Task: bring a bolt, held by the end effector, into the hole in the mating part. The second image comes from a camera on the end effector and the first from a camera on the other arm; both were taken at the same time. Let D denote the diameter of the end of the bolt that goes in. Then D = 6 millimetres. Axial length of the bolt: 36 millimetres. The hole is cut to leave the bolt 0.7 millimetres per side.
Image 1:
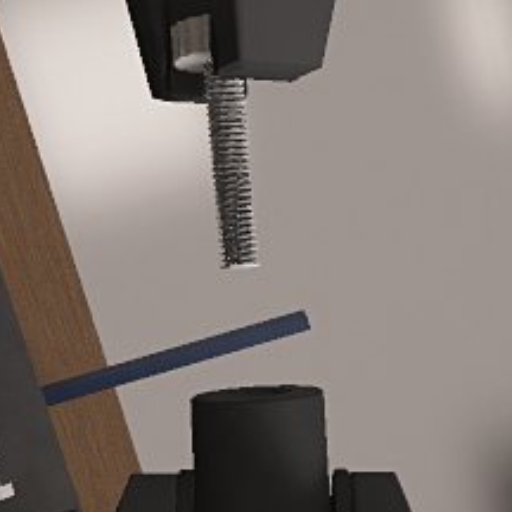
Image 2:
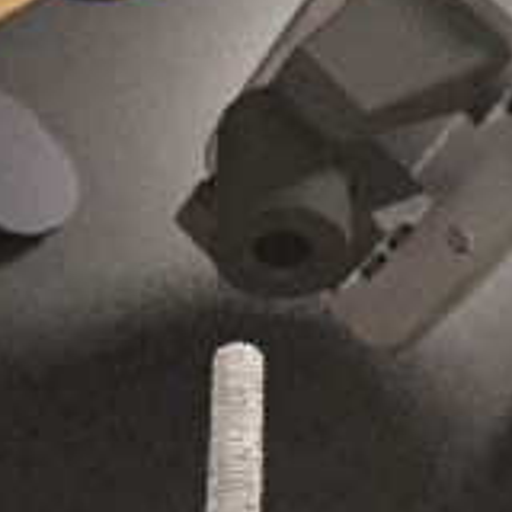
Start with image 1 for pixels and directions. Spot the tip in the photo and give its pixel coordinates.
(239, 267)

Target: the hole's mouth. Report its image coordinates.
(257, 392)

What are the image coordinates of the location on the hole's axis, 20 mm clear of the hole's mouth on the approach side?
(249, 248)

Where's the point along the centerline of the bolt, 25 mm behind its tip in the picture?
(225, 99)

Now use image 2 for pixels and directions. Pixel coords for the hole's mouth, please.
(281, 256)

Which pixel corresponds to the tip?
(238, 357)

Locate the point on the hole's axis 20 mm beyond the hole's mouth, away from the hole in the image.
(281, 380)

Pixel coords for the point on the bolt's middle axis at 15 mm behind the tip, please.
(234, 467)

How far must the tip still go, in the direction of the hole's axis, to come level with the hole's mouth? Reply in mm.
17.5 mm

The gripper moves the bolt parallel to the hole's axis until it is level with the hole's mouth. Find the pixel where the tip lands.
(241, 250)

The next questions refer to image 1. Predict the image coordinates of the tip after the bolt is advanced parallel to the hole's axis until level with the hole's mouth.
(246, 389)

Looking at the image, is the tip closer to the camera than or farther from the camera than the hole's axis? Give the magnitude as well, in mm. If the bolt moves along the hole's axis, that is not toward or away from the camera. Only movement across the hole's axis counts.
Farther, 5.1 mm

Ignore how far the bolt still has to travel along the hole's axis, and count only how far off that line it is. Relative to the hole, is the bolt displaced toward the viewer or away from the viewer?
Away from the viewer

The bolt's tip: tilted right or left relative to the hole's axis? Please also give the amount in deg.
Right, 2°

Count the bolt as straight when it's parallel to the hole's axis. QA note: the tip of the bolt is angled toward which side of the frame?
Right
